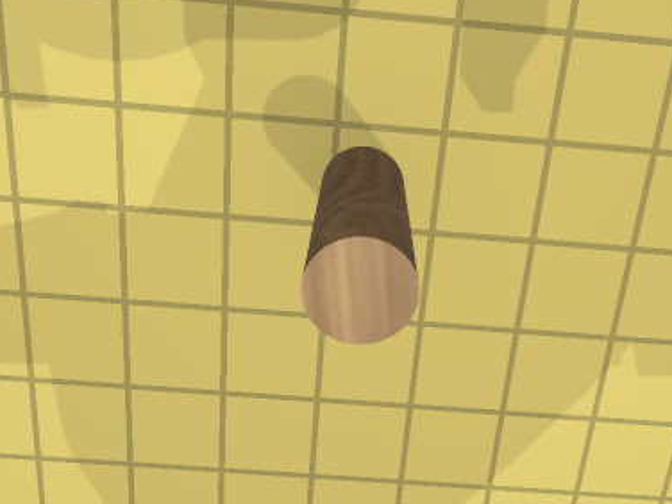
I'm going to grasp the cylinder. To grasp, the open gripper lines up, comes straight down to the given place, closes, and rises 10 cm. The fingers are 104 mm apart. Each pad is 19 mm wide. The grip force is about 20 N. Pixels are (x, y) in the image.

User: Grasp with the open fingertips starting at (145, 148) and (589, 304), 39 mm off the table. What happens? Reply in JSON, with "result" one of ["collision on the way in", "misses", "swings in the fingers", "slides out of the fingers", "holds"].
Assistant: {"result": "holds"}
